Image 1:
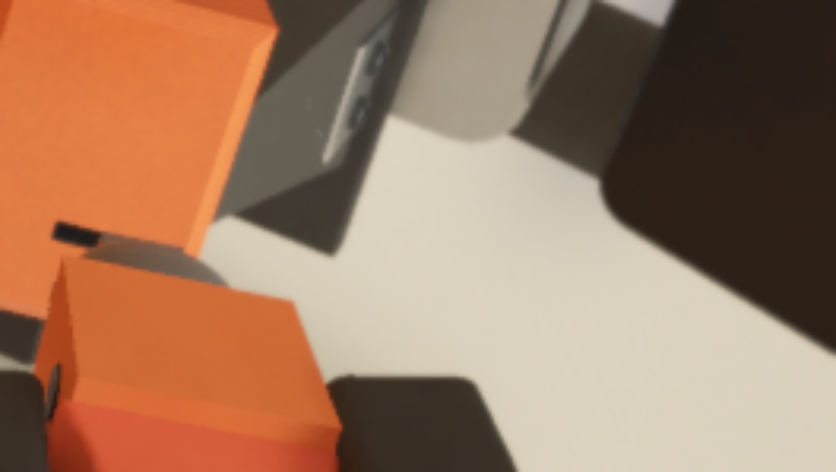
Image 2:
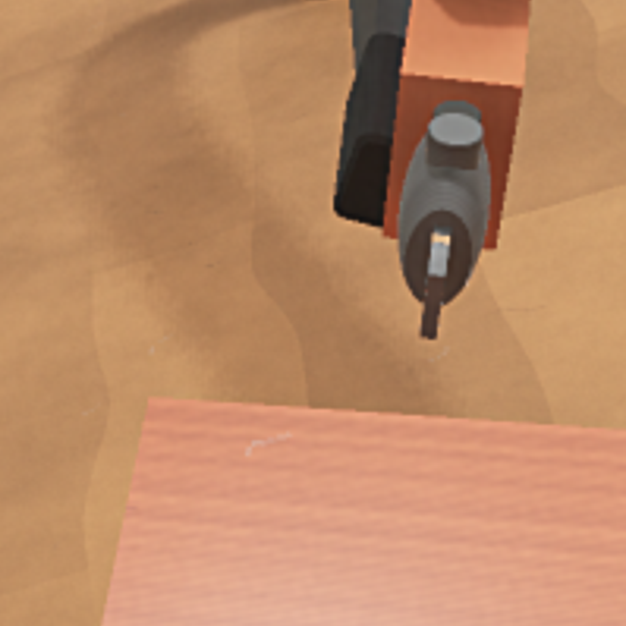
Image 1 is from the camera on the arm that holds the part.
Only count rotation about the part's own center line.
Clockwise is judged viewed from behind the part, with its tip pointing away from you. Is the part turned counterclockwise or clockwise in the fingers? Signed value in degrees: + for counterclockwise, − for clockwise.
-12
